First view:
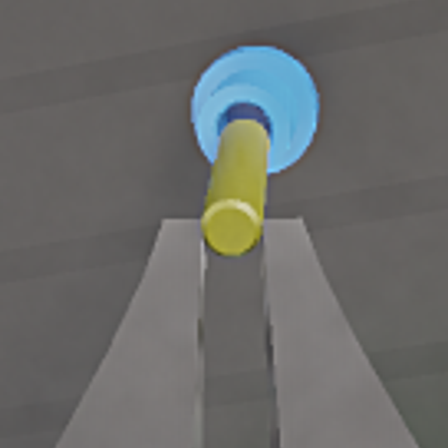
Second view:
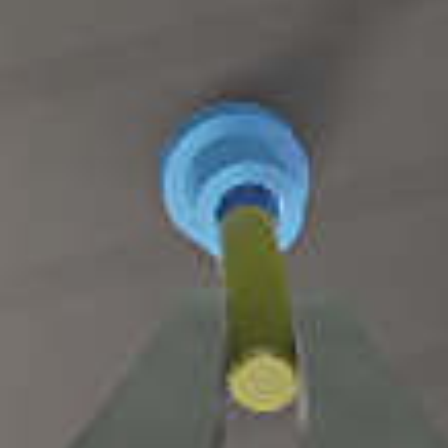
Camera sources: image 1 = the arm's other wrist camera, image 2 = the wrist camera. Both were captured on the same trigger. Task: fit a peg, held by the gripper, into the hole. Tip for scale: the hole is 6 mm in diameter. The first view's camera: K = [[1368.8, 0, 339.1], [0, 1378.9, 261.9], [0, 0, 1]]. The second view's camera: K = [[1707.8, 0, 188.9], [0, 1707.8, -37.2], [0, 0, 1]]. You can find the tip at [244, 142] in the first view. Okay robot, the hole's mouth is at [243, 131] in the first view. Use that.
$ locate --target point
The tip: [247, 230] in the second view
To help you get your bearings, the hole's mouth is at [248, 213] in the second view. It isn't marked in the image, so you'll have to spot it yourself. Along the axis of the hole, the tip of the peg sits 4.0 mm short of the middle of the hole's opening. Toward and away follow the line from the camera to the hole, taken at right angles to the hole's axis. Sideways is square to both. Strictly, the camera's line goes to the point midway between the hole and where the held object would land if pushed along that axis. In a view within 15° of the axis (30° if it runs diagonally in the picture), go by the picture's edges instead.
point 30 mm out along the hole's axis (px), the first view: [190, 218]
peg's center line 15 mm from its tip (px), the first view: [237, 185]
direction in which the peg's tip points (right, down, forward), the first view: [-0.02, -0.36, 0.93]
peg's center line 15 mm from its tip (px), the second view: [256, 304]
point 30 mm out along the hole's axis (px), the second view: [311, 371]
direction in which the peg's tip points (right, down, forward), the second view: [-0.01, -0.26, 0.97]
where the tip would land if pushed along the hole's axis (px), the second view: [240, 212]
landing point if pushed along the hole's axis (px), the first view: [250, 132]
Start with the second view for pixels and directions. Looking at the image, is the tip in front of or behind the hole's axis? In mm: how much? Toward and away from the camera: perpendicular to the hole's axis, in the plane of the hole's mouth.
0 mm
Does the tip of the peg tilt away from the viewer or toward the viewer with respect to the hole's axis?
away
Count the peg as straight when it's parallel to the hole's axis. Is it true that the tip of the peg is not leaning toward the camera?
Yes
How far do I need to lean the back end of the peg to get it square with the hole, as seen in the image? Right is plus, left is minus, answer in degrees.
6°
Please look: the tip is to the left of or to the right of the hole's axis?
left
